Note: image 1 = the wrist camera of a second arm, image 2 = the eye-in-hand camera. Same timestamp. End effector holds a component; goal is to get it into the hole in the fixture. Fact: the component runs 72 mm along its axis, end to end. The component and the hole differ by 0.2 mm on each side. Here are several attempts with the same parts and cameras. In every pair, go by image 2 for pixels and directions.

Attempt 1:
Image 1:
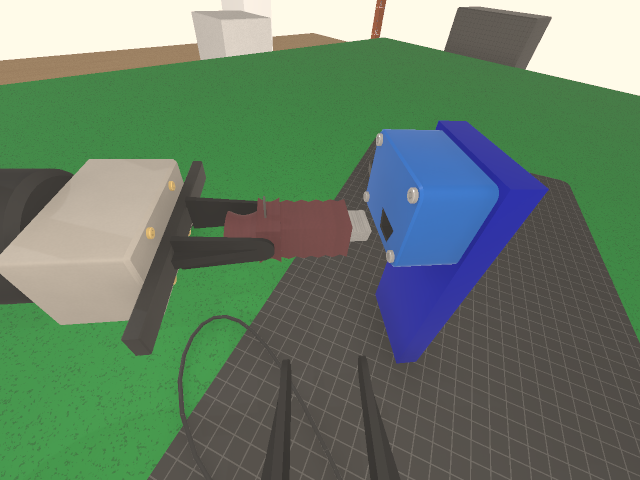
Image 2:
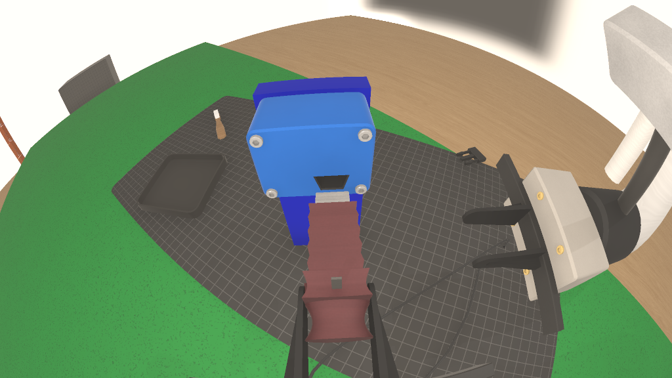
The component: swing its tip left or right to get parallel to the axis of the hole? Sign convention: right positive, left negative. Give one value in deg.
0.0
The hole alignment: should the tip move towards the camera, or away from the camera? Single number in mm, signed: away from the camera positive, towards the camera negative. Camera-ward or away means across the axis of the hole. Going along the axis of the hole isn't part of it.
0.0
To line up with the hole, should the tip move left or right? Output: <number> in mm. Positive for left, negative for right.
0.0
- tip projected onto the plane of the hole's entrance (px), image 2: [331, 182]

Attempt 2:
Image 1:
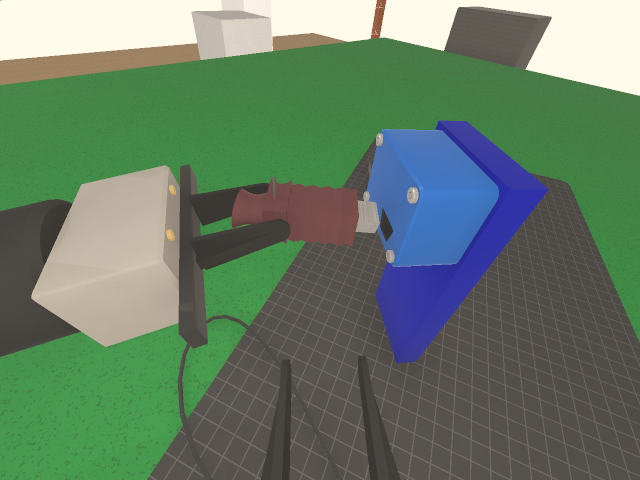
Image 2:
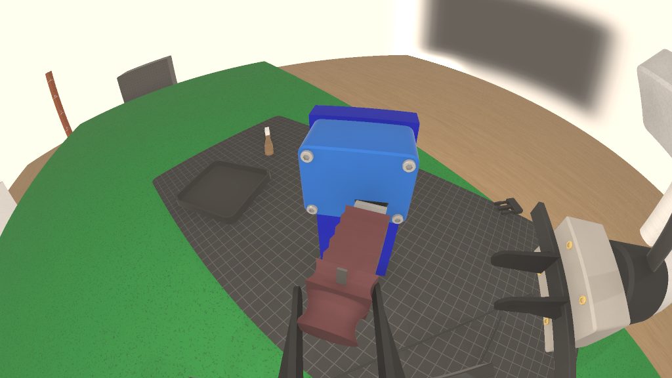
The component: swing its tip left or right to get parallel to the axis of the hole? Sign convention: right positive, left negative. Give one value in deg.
-9.0
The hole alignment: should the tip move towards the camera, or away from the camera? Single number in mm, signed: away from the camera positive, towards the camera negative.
5.3
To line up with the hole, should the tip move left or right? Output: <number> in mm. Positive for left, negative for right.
0.1
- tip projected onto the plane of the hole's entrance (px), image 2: [371, 201]
